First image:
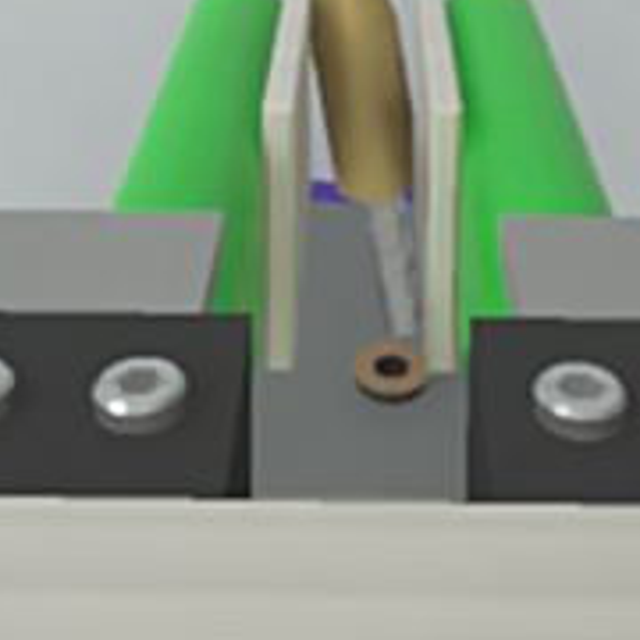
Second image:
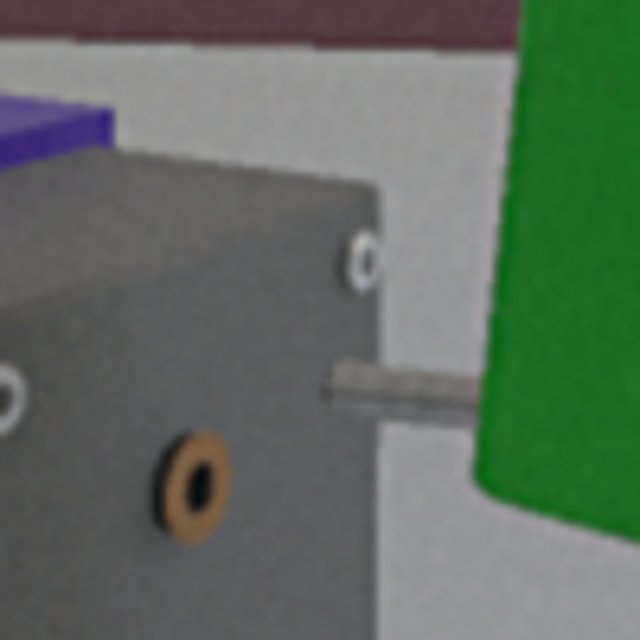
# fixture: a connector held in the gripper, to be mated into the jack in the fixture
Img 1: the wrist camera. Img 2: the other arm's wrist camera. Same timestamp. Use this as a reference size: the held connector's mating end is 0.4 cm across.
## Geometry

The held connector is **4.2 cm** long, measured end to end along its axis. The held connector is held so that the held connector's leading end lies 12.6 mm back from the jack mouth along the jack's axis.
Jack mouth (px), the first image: (391, 366)
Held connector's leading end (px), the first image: (405, 328)
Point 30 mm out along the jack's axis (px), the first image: (395, 127)
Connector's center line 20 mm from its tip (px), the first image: (375, 158)
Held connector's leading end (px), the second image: (331, 387)
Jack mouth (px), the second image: (199, 488)
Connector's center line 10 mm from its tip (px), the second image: (460, 401)
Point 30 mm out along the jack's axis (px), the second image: (547, 559)
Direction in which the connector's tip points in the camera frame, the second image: [-0.93, -0.10, 0.35]
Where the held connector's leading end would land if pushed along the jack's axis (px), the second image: (189, 362)
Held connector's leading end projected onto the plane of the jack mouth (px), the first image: (403, 431)
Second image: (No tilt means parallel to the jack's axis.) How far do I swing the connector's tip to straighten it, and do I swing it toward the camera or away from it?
9°, away from the camera
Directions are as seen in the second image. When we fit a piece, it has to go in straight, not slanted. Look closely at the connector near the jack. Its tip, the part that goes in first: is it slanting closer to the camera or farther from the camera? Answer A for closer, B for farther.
A
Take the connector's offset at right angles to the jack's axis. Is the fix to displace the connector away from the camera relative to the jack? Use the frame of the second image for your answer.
Yes
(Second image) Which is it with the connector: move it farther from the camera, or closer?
Move it farther from the camera, 4.6 mm.
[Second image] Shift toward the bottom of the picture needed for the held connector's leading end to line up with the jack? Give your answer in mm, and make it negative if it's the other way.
9.2
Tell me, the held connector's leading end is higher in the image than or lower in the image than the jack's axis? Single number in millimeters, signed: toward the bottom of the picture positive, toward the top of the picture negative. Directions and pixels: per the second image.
-9.2
